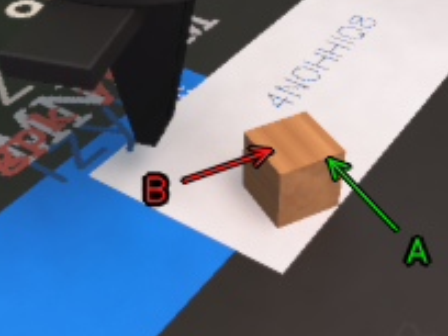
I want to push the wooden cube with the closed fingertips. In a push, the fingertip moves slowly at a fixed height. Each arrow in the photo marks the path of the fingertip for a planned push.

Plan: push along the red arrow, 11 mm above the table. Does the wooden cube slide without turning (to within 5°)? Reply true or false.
false
